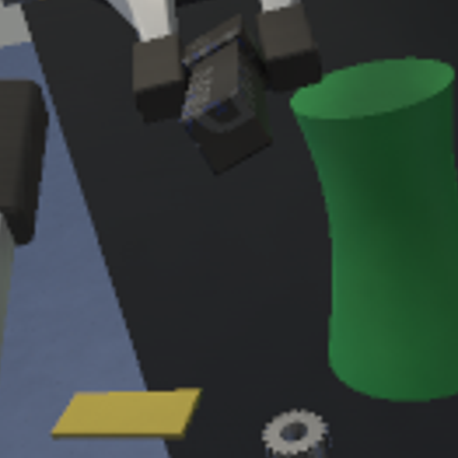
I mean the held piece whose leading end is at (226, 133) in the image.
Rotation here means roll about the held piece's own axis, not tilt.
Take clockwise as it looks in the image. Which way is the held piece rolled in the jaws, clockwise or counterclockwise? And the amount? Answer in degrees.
counterclockwise, 18.0°
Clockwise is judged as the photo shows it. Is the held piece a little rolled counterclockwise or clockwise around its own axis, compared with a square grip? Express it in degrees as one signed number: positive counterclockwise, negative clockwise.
18.0
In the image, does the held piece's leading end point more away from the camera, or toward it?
toward
